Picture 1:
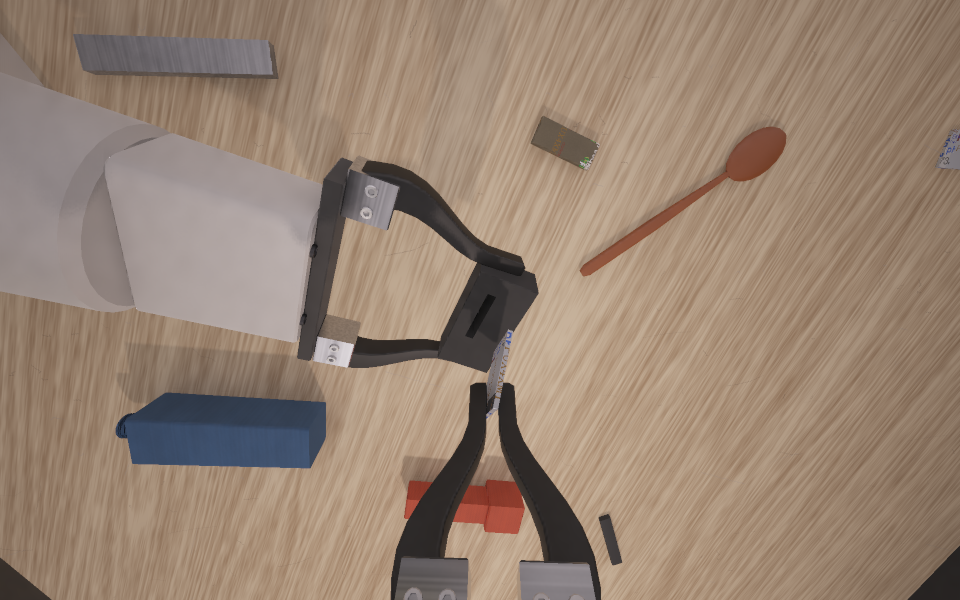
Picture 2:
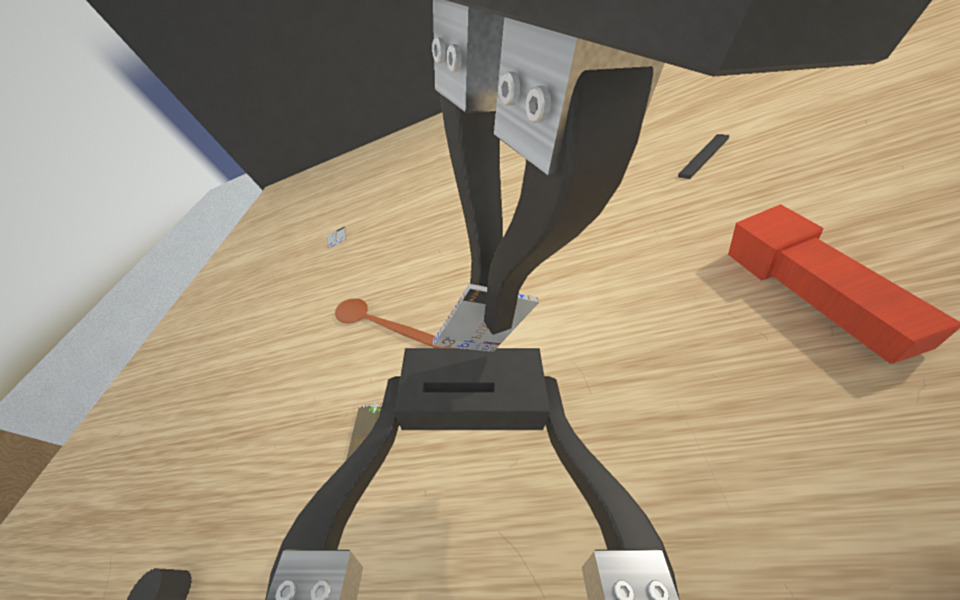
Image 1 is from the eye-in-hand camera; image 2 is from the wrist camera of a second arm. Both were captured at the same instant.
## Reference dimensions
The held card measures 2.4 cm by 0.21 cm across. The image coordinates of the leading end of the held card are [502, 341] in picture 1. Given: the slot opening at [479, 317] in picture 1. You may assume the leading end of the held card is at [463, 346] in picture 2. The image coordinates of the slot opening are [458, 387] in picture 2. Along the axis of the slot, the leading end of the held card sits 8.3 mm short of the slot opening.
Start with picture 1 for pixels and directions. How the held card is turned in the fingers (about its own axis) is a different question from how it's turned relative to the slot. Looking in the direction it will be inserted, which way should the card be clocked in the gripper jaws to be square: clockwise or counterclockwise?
Counterclockwise
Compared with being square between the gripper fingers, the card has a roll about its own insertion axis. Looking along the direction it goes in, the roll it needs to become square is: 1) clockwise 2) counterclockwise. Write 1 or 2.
2
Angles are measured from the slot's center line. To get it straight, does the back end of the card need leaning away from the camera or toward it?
Toward the camera
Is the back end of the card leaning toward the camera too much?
No
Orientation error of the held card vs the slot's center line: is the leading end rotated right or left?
right
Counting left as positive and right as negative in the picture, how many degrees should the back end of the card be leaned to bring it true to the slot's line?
-12°
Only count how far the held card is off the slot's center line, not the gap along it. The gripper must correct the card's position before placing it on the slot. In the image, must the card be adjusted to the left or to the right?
To the left
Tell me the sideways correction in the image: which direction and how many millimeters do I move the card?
Left, 10 mm
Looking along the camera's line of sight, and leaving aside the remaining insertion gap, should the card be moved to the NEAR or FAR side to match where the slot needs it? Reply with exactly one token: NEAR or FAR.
NEAR
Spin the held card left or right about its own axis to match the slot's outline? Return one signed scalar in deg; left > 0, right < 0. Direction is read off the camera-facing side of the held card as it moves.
-9
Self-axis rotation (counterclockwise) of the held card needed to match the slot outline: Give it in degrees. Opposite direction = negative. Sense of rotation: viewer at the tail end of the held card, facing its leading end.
-9
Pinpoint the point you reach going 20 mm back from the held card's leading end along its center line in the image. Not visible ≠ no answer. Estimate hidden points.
[493, 385]
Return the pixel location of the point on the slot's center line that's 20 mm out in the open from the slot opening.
[478, 348]
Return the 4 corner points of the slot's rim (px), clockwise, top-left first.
[487, 293], [496, 297], [472, 338], [464, 335]
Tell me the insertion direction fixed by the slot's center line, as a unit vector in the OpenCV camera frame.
[0.05, -0.58, 0.81]
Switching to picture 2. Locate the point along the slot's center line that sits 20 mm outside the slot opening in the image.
[456, 356]
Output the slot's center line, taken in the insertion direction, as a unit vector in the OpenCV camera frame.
[0.00, 0.68, 0.73]
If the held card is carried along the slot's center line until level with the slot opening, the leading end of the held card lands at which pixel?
[464, 359]
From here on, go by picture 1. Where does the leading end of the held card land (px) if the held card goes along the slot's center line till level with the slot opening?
[502, 329]
